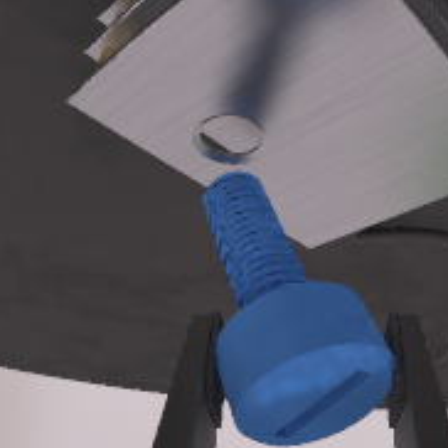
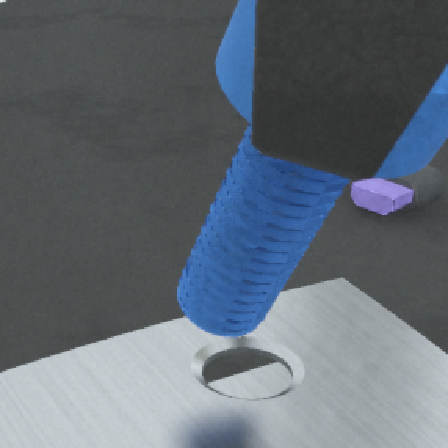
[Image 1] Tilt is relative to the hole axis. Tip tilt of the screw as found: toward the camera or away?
As found, the tip is tilted 21° away from the camera.

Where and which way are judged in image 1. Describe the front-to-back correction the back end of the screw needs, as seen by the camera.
Leaning away from the camera

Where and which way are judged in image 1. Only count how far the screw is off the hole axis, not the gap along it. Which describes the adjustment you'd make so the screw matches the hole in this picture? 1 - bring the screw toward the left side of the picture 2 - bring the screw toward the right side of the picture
1

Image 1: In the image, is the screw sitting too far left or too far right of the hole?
Right

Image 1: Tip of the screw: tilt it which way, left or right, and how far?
16° to the right

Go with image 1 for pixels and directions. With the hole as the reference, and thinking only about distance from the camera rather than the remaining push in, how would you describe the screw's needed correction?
Closer to the camera
